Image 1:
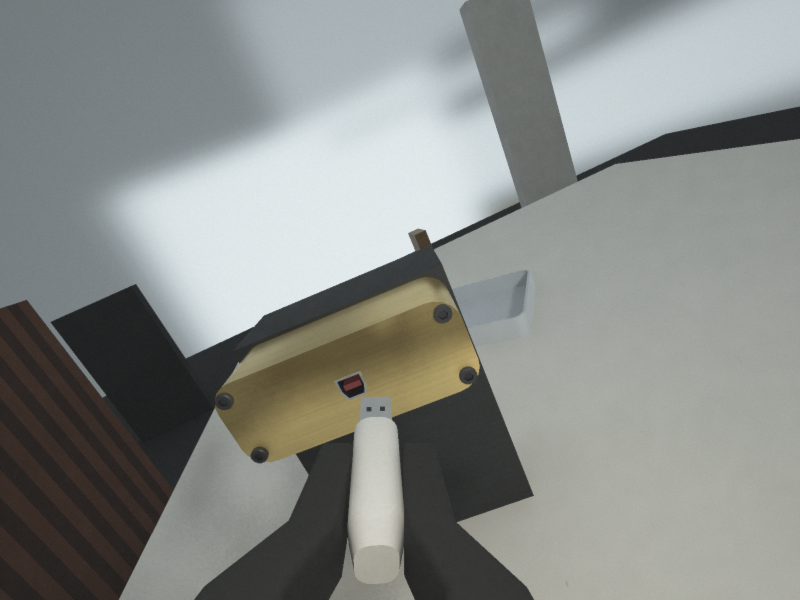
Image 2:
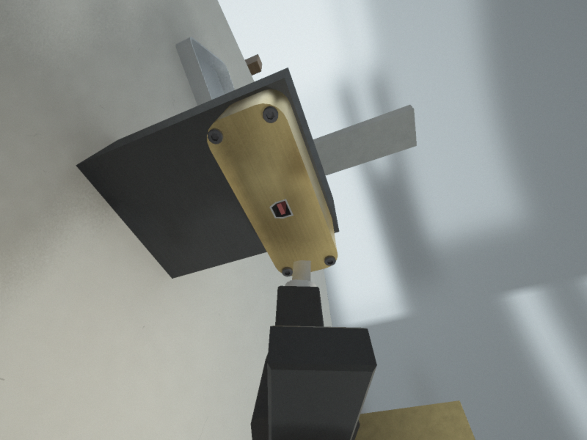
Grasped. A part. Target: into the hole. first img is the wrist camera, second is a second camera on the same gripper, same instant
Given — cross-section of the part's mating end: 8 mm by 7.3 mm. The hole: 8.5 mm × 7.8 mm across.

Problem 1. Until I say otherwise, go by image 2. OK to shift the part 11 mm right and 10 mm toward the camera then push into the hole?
Not yet. That move goes the wrong way. Swing the part's rear end 2° toward the camera, pivoting on its tip. Roll it 23° counterclockwise, as seen from its rear end. Shift the part 11 mm left and 10 mm toward the camera. Then guide it straight in.
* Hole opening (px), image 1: (352, 386)
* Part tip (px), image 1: (376, 407)
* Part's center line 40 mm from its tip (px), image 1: (376, 540)
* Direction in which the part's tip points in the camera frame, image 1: [-0.06, -0.34, 0.94]
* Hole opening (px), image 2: (280, 209)
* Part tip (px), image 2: (301, 266)
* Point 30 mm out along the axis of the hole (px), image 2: (276, 248)
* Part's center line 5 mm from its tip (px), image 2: (301, 275)
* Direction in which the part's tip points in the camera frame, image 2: [0.06, -0.59, 0.81]
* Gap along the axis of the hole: 30 mm
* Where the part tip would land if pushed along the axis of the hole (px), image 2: (301, 226)
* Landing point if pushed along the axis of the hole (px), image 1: (378, 358)

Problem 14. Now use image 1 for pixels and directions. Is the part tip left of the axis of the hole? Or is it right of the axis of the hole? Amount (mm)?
Right, 8 mm

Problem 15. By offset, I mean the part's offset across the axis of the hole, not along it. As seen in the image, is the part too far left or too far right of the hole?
Too far right
